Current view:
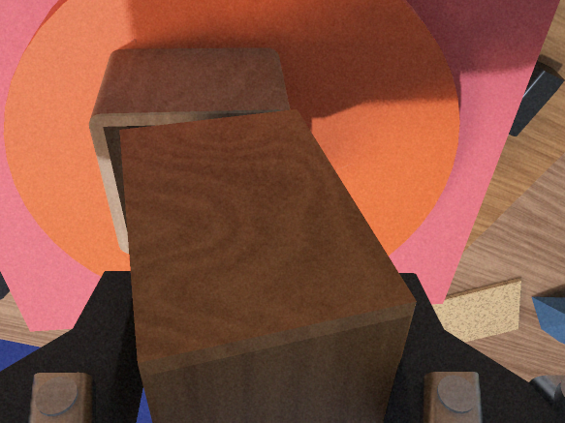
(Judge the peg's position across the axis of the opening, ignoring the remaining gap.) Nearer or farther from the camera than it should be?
nearer
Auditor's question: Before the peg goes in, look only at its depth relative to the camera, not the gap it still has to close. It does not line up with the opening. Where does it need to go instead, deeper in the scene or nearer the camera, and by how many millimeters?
Deeper in the scene, 10 mm
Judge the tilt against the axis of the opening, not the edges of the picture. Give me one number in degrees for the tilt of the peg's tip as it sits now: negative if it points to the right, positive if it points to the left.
+10°
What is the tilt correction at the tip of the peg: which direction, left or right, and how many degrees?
Right, 10°
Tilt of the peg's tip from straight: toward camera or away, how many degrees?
Away, 4°
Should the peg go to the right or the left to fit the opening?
It should go to the left.
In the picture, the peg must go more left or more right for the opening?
More left
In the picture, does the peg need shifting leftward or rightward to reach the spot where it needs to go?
It needs shifting leftward.
